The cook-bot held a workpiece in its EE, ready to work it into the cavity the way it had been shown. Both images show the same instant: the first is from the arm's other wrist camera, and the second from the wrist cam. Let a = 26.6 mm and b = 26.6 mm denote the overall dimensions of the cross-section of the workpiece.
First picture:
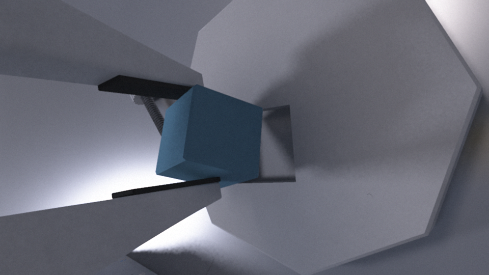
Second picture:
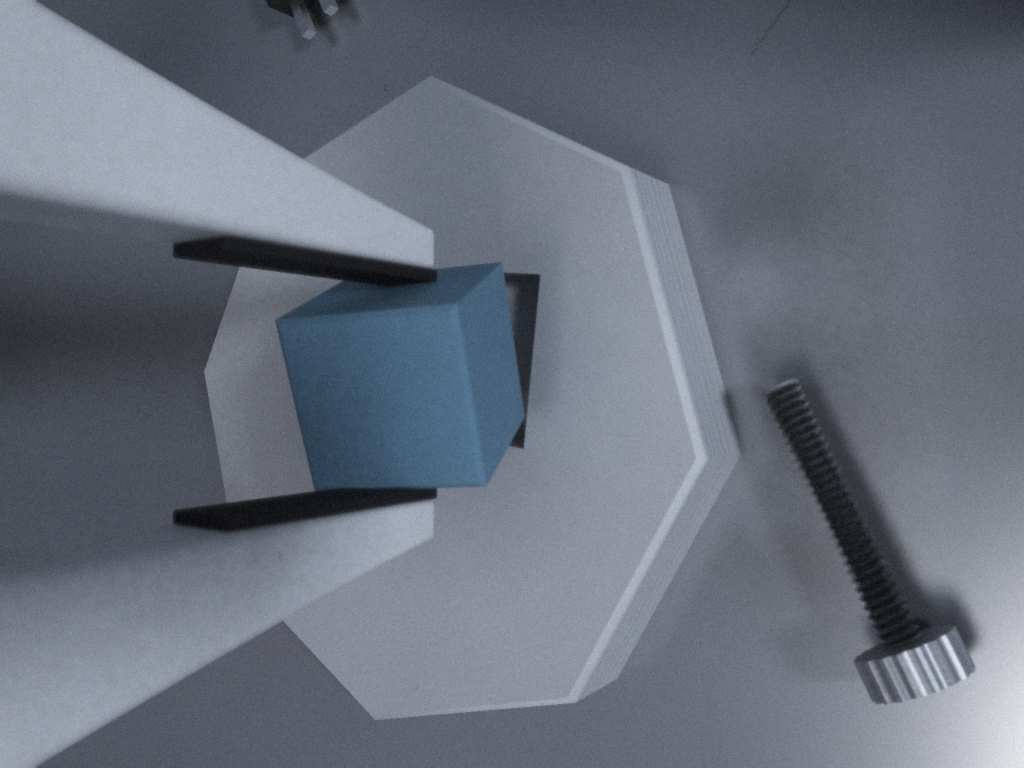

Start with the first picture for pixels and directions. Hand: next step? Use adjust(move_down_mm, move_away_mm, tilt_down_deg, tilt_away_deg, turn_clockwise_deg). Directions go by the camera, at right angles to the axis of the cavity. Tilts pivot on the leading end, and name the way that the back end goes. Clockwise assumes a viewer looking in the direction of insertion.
adjust(-1.4, -2.1, 16, -25, 7)
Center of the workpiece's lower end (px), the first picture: (242, 150)
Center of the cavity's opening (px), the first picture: (259, 146)
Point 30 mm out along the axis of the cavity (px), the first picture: (212, 147)
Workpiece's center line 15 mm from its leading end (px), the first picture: (207, 140)
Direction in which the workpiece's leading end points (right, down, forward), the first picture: [0.84, 0.25, 0.48]
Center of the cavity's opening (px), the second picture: (463, 353)
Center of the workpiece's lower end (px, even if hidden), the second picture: (438, 346)
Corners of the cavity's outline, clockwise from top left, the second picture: (409, 267), (540, 274), (523, 449), (395, 424)
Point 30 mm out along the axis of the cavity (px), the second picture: (340, 348)
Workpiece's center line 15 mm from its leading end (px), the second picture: (410, 374)
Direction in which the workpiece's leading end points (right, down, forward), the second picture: [0.21, -0.33, 0.92]
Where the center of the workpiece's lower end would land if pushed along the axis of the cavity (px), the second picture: (473, 348)
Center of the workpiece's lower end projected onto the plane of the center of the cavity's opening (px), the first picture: (255, 149)
